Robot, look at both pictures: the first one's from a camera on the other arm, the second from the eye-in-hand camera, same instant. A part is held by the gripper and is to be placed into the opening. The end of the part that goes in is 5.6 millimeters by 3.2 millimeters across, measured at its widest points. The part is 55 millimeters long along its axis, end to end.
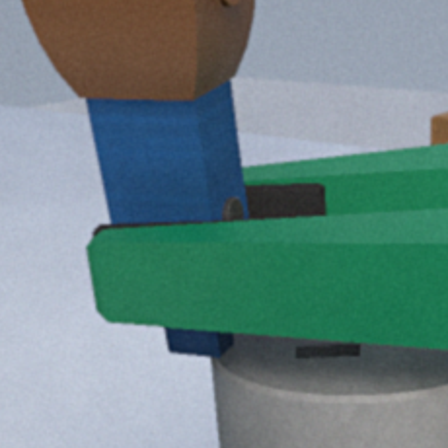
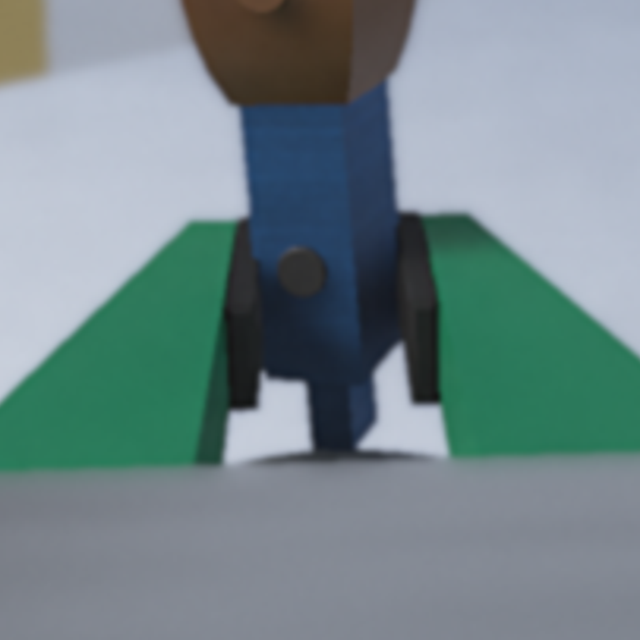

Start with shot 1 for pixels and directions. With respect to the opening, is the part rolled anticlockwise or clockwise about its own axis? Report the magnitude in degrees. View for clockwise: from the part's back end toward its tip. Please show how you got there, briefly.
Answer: Across its tip, its midline runs from (176, 346) to (227, 351)
Matched to the opening, that would run from (173, 350) to (230, 346)
So it's rolled about 20° clockwise
Answer: clockwise, 20°

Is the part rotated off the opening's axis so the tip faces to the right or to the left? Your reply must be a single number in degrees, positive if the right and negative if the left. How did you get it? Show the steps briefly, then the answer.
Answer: Tip at (201, 348)
20 mm back along its center line: (168, 143)
If it were straight, that would be at (179, 136)
The difference has a component of 10.4 px to the left
At about 11.47 px/mm, that's 10.4 / 11.47 = 0.9 mm
Its back end leans asin(0.9 / 20) = 3° that way, so its tip points to the right
Answer: 3

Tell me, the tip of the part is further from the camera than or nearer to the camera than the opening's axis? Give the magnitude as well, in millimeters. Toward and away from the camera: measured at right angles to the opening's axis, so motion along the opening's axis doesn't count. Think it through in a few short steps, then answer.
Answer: Shot 1: tip at (201, 348), opening at (328, 350)
Shot 2: tip at (345, 436), opening at (338, 521)
Let g be the gap along the axis, d the offset away from shot 1's camera, and s the offset to the right in shot 1
s ≈ -12.1 mm
In shot 1 it looks 0.7 mm out along the axis: 0.94 g + 0.33 d + 0.02 s = 0.7
In shot 2 it looks 0.2 mm across the axis (right is positive): 0.99 d + 0.14 s = 0.2
Solving: g = 0.3 mm, d = 1.9 mm
Answer: further, 1.9 mm

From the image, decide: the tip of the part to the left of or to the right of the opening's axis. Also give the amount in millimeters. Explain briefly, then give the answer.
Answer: Tip at (201, 348), opening at (328, 350)
Gap along the axis ≈ 0.3 mm
Pushed straight in, it lands at (202, 352)
Its miss has a component of 125.7 px to the left
Scale that way ≈ 10.35 px/mm
Offset = 125.7 / 10.35 = 12.1 mm
Answer: left, 12.1 mm

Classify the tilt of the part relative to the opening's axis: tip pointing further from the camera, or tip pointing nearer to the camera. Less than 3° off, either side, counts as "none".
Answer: further

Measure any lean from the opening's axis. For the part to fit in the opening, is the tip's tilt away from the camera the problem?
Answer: Yes

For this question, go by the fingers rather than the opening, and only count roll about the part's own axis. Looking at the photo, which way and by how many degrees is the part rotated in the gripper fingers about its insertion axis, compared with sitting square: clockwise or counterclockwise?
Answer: clockwise, 20°

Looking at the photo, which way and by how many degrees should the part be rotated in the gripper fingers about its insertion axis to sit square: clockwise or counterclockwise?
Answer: counterclockwise, 20°
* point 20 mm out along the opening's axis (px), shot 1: (317, 136)
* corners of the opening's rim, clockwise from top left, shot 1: (296, 344), (360, 342), (360, 355), (294, 357)
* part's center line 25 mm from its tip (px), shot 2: (315, 85)
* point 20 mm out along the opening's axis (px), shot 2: (355, 217)
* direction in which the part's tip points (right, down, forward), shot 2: [0.08, 0.97, 0.22]
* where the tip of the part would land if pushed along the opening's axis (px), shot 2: (345, 440)
